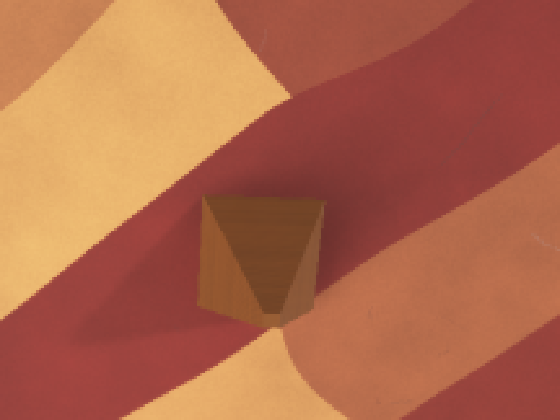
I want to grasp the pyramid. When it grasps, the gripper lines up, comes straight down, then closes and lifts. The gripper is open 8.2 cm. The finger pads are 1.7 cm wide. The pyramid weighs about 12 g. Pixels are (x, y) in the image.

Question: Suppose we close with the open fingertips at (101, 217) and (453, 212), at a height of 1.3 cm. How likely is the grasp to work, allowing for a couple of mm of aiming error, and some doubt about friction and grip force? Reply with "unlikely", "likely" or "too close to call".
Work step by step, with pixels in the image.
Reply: Way in: clear.
The fingers overlap it by 1.1 cm from their tips.
Width at the pads: 2.0 cm
Once gripped, the pads press on it about 20° from head-on.
Weight: about 12 g
Center of mass: (262, 271), 0.8 cm horizontally from the middle of where it's gripped
The pads can hold that.
Answer: likely
